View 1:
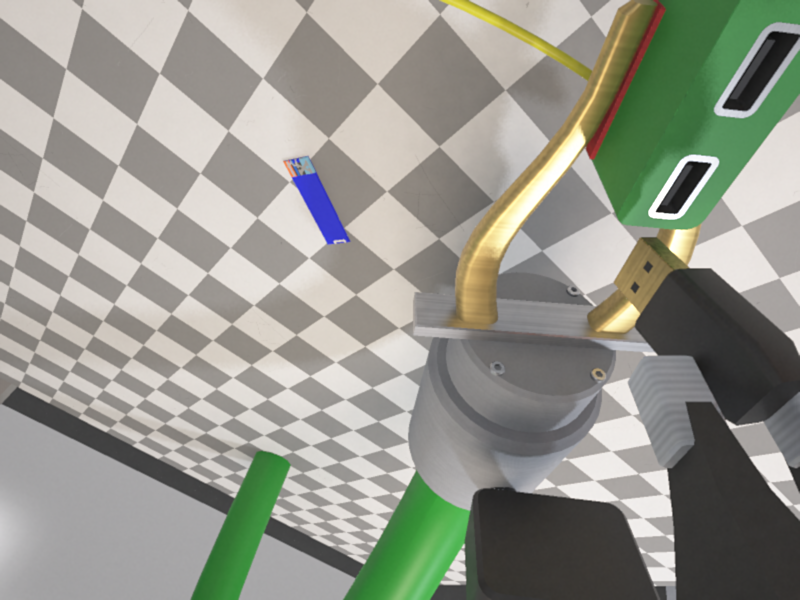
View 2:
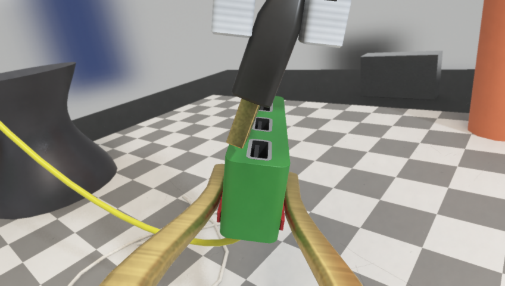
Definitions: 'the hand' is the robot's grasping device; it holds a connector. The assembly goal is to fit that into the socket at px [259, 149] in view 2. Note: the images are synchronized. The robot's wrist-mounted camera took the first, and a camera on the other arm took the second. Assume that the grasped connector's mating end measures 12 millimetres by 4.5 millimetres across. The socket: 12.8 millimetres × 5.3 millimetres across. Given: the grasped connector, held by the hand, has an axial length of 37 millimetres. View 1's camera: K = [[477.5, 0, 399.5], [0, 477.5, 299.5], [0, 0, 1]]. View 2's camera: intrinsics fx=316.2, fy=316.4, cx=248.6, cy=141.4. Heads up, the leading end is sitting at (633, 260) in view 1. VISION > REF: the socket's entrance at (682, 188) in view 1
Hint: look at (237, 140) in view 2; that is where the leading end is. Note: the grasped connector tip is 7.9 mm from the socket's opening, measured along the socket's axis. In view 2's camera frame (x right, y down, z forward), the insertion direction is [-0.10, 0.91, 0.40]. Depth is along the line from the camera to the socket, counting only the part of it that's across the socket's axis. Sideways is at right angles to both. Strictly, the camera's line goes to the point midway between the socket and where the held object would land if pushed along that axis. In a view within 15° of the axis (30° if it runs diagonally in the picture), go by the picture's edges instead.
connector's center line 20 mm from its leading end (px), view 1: (698, 327)
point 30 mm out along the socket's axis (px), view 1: (752, 301)
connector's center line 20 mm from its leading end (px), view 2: (264, 67)
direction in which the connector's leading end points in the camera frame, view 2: [-0.34, 0.90, 0.28]
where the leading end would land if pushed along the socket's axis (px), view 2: (235, 166)
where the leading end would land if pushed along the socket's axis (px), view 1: (622, 235)

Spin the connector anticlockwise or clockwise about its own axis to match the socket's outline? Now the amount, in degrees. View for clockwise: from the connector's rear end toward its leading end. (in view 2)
anticlockwise, 5 degrees

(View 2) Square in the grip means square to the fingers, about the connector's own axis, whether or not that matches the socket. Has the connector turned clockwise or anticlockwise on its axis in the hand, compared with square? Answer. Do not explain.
clockwise

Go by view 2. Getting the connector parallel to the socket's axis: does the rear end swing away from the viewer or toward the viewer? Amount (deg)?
toward, 7 degrees

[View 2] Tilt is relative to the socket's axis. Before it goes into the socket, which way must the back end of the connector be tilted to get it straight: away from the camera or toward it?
The back end must be tilted 7° toward the camera.

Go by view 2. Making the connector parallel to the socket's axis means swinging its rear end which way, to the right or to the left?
left

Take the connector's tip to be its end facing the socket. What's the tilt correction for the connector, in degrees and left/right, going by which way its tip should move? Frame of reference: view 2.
14° right

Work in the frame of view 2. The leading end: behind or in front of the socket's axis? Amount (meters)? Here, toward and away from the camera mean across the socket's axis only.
in front, 0.0129 m

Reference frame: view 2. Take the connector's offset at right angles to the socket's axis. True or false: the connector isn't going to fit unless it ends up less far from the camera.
False
